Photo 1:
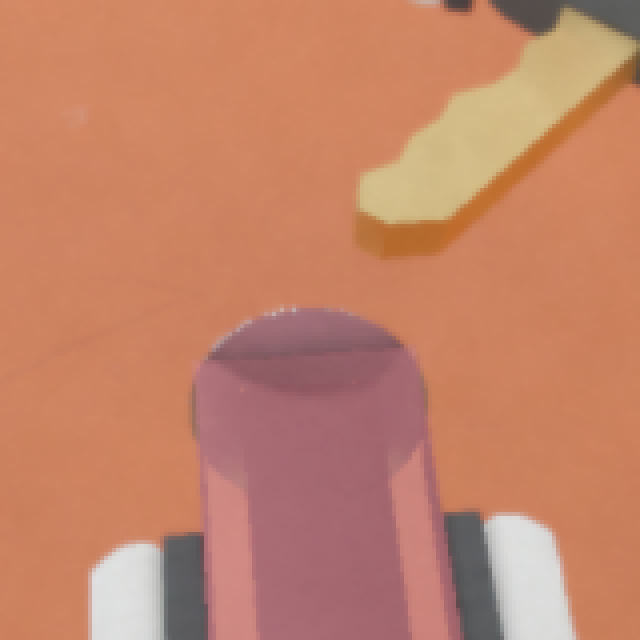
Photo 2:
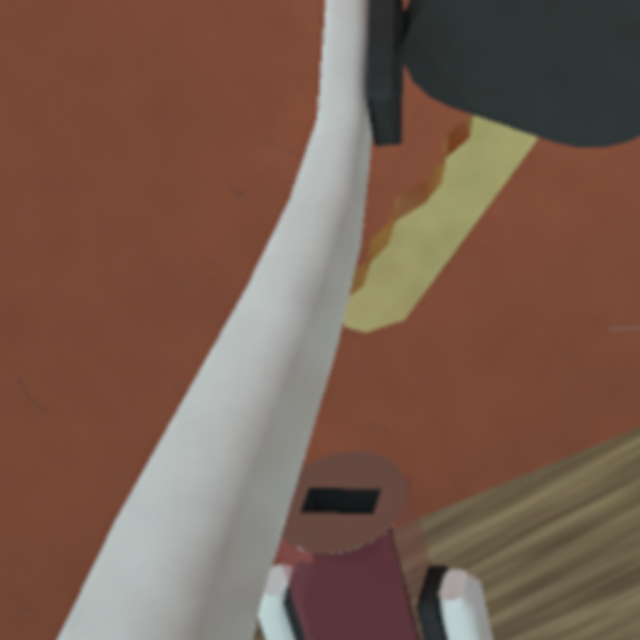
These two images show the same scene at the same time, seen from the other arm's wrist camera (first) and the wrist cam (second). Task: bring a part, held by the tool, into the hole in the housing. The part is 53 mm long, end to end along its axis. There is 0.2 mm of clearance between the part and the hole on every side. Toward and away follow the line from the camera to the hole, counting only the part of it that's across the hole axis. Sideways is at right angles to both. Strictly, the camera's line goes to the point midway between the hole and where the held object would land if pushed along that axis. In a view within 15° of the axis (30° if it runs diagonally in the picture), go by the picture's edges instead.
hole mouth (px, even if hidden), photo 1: (309, 409)
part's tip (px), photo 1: (370, 234)
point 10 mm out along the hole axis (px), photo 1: (299, 311)
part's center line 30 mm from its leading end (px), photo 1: (596, 38)
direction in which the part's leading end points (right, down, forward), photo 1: [-0.39, 0.55, -0.73]
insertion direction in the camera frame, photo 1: [0.20, 0.62, -0.76]
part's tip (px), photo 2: (355, 317)
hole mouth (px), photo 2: (341, 501)
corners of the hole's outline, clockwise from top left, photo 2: (309, 487), (381, 489), (373, 515), (299, 513)
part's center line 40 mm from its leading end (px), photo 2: (562, 28)
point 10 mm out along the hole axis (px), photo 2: (321, 432)
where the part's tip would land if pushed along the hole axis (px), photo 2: (395, 480)
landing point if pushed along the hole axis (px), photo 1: (401, 444)
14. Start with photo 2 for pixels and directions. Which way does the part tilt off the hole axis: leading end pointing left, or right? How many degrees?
left, 31 deg
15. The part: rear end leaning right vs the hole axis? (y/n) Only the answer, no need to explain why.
yes
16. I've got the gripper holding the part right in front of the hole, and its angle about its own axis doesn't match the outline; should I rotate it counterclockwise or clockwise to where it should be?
Rotate it 13° clockwise.
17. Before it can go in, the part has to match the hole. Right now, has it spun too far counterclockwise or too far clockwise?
counterclockwise
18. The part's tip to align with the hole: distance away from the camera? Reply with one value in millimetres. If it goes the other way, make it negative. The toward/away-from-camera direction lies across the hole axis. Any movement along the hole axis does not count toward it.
-0.4
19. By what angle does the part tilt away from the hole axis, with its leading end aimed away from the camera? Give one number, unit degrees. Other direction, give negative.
16
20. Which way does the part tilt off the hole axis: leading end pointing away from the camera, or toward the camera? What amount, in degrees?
away, 16 deg
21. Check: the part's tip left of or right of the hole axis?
right
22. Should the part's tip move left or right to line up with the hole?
left
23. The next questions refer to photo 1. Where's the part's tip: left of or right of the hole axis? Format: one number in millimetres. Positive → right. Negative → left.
4.7
